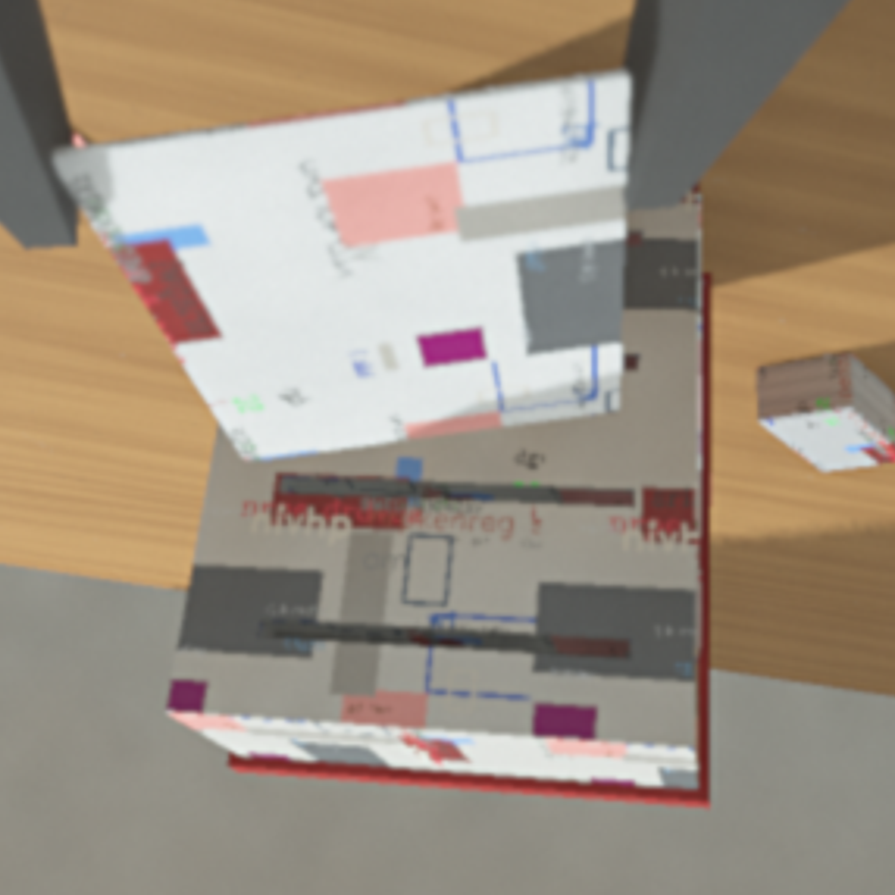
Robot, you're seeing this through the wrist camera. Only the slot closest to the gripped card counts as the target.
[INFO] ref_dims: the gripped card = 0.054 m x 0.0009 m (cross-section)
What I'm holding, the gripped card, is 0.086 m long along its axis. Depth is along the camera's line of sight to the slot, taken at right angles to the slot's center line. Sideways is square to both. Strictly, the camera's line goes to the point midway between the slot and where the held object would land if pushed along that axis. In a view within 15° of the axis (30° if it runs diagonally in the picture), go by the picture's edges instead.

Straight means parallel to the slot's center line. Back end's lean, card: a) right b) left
a
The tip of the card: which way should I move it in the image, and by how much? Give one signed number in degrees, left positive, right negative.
-3.2°
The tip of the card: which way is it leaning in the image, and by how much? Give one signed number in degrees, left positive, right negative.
3.2°
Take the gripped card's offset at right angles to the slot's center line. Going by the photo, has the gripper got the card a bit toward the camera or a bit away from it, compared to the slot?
A bit away from the camera, 1 mm.
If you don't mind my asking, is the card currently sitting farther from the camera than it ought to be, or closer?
farther
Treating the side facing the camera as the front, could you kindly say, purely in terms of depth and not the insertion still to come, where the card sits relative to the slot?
Behind it
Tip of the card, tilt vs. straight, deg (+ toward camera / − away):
-2.1°
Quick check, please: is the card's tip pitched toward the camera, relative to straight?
No
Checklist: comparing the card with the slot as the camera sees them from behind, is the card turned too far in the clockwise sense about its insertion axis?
No
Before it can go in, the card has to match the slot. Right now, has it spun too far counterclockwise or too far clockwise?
counterclockwise
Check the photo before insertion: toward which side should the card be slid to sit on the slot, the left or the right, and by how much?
The left, 1 mm
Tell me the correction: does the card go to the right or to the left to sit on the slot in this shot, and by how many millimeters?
To the left, 1 millimeter
